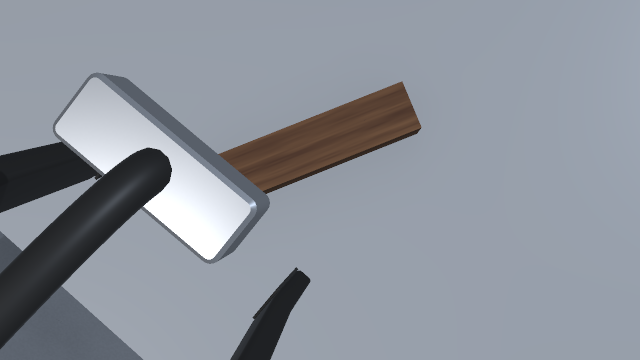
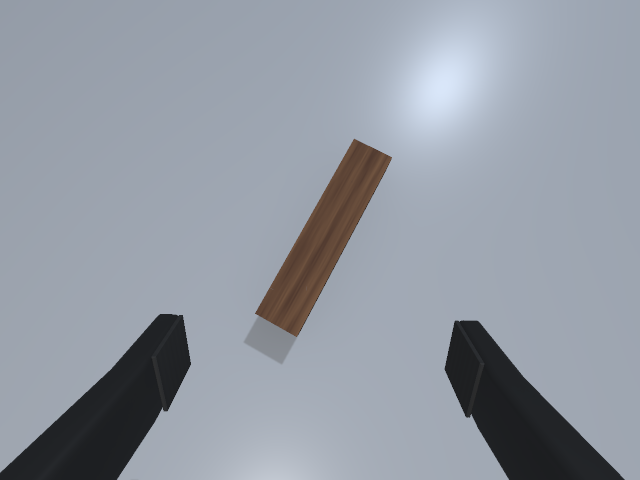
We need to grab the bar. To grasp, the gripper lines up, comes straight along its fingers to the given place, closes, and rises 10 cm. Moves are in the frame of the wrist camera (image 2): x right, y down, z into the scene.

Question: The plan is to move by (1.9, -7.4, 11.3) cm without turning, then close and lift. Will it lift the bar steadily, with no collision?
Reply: Yes.

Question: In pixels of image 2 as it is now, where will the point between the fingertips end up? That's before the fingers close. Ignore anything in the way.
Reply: (345, 190)

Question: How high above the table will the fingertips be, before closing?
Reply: 1.5 cm

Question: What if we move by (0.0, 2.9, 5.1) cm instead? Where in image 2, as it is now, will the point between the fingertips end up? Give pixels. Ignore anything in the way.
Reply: (318, 368)

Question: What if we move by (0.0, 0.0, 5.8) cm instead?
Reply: (318, 310)
